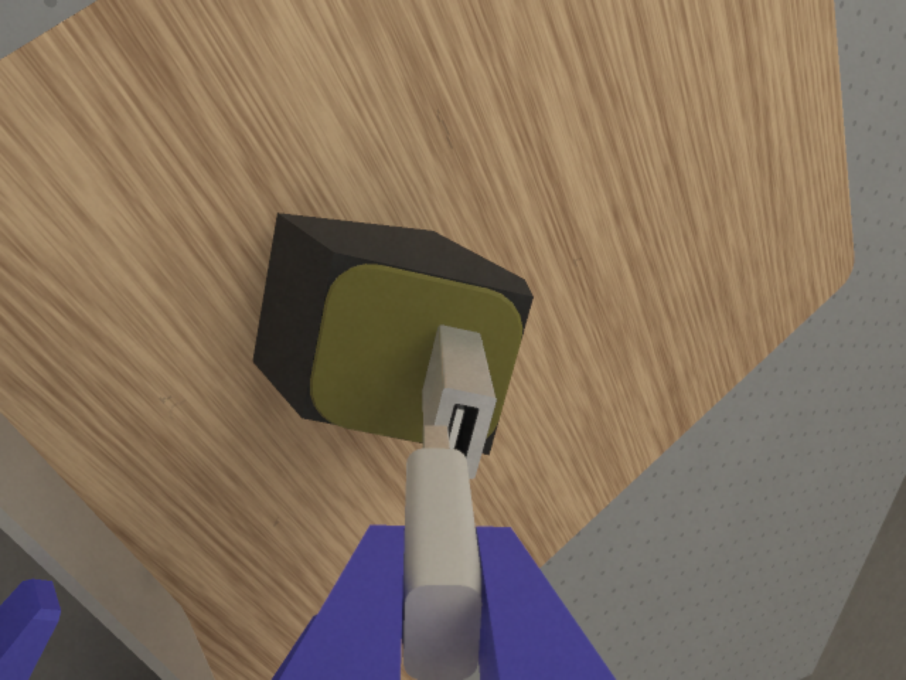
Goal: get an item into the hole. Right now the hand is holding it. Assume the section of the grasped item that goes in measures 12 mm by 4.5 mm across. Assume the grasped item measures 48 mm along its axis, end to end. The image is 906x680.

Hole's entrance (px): [459, 434]
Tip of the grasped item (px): [434, 455]
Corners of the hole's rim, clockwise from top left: [454, 402], [479, 408], [464, 465], [439, 460]
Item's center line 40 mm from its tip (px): [440, 591]
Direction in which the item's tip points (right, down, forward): [-0.04, -0.33, 0.94]
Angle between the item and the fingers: 0°
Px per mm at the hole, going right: 5.2
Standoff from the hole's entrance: 10.0 mm
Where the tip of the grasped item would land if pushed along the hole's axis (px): [433, 431]

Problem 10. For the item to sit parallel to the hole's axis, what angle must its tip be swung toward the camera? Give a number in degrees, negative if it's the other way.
0

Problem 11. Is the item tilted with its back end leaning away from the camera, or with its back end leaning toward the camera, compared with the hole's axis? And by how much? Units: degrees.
0°

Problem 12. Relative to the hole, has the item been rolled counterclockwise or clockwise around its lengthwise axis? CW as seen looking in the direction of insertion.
Counterclockwise

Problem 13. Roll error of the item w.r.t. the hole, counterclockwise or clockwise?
Counterclockwise
